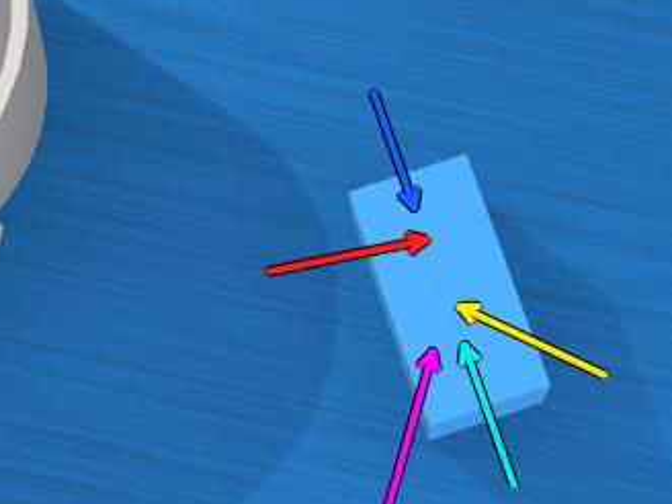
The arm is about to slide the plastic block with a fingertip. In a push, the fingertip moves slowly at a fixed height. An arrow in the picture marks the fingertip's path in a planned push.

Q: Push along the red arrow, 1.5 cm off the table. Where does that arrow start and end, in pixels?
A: From (269, 271) to (426, 239)

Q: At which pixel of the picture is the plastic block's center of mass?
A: (447, 299)

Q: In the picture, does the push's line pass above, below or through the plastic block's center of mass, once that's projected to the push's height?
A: Above it

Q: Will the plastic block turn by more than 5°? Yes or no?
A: Yes
